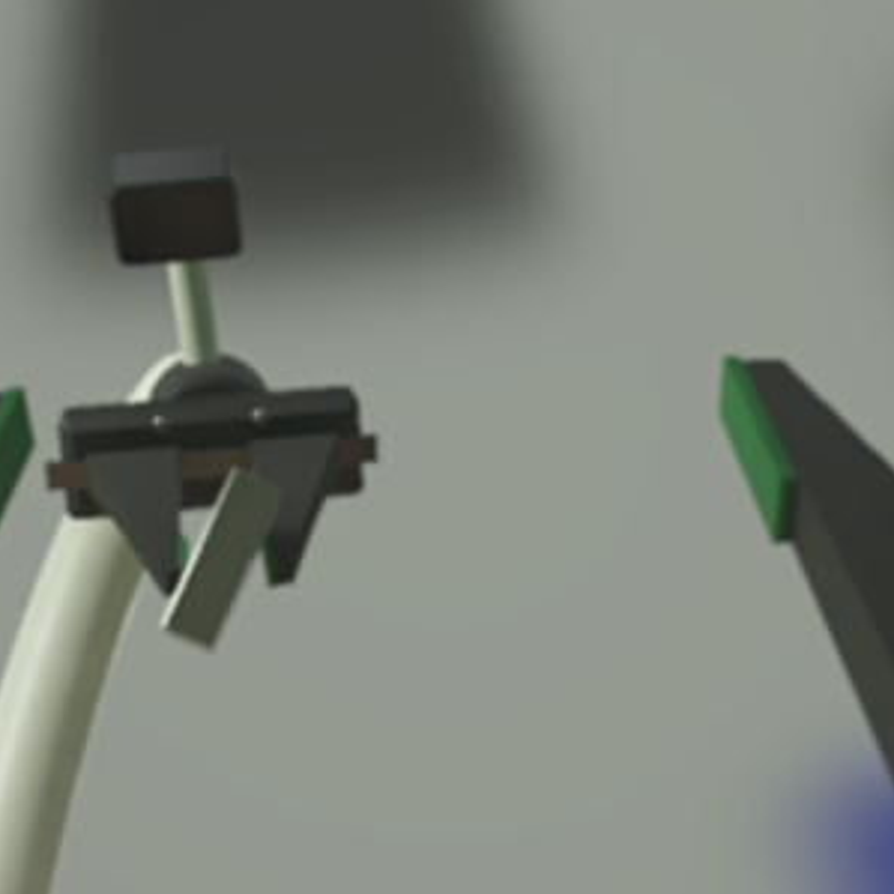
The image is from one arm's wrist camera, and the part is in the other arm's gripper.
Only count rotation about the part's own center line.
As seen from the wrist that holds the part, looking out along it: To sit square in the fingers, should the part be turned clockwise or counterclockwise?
Clockwise
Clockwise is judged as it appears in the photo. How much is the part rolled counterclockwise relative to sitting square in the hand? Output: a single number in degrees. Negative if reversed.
-29
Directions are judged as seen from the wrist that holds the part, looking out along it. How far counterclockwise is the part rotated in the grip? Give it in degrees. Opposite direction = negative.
29
